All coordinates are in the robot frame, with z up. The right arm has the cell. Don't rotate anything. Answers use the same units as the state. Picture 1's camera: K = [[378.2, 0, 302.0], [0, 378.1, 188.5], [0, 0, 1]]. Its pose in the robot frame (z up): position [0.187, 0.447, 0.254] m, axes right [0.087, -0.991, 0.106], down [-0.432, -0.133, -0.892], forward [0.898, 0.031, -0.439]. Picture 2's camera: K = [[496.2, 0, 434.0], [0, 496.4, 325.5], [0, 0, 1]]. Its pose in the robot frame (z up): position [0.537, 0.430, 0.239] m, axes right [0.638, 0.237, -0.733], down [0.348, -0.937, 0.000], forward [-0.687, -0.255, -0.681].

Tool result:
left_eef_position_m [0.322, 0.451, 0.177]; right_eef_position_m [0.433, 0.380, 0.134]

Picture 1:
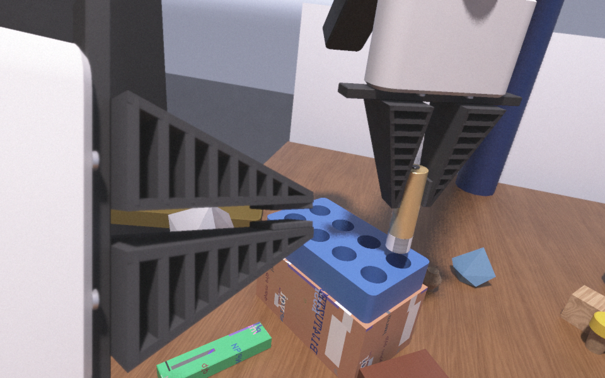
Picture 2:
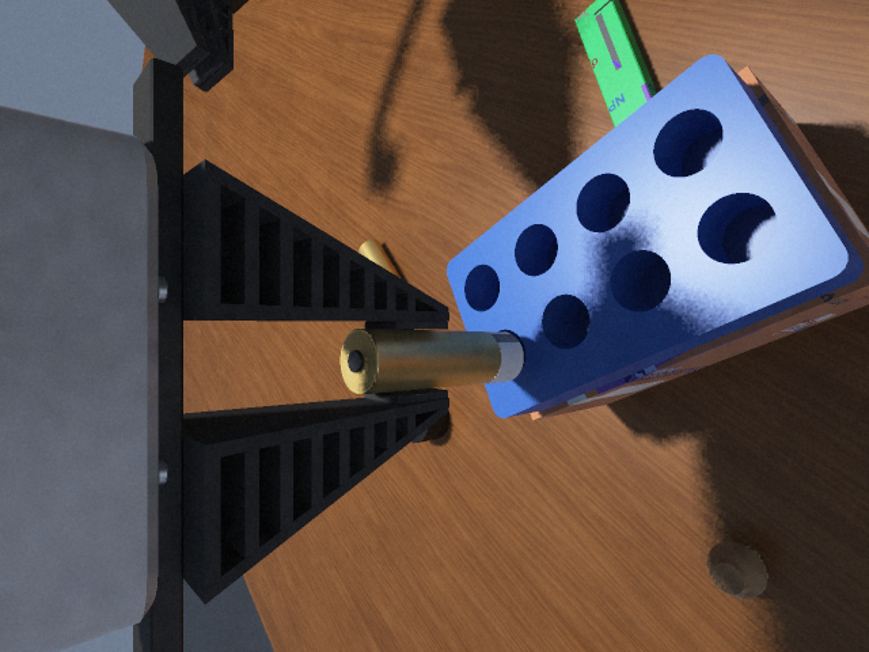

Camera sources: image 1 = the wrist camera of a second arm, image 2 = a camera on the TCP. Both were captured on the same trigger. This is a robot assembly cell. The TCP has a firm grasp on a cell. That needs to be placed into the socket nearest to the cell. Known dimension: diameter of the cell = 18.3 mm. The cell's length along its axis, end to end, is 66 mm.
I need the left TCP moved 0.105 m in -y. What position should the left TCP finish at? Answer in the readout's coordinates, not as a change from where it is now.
[0.322, 0.346, 0.177]
